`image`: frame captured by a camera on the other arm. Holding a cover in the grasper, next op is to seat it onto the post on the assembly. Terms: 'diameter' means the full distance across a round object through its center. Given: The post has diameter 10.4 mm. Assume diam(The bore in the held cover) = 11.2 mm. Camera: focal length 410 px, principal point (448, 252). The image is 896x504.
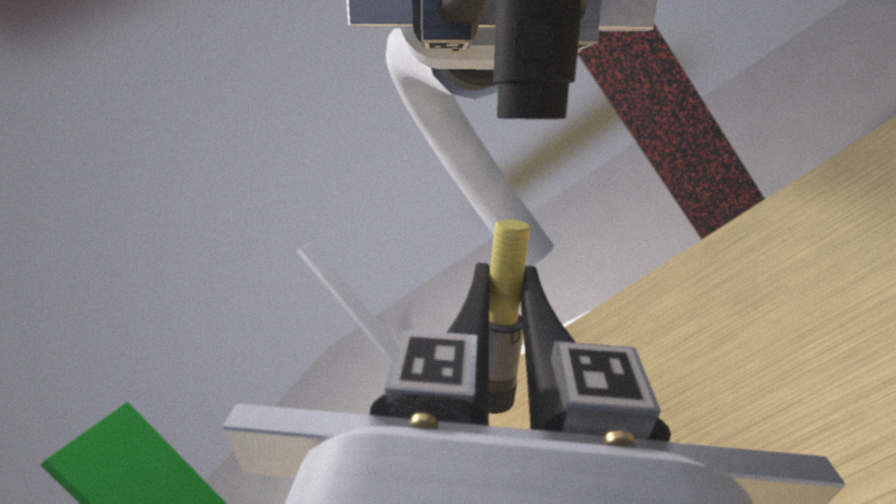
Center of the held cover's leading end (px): (530, 118)
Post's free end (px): (512, 224)
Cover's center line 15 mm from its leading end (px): (535, 56)
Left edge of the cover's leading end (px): (496, 118)
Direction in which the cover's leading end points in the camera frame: [0.00, 0.94, 0.33]
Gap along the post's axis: 30.1 mm
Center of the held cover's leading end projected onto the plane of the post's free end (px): (517, 226)
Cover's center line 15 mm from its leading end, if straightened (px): (538, 55)

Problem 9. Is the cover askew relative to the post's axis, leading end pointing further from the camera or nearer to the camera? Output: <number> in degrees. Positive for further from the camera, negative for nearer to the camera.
-3

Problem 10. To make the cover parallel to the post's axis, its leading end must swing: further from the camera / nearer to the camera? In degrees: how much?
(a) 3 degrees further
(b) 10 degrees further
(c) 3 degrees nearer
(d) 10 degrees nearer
a

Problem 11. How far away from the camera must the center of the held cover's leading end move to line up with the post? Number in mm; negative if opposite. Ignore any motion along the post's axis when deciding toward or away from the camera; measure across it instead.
+1.4

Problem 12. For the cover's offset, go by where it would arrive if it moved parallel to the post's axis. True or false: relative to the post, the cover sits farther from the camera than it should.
False

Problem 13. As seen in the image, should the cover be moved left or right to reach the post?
Left

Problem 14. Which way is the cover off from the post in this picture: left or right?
right

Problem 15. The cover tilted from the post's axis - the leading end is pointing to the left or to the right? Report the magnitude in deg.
Right, 3 degrees

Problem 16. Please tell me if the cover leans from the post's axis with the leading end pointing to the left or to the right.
Right
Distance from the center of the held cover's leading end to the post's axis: 2.0 mm
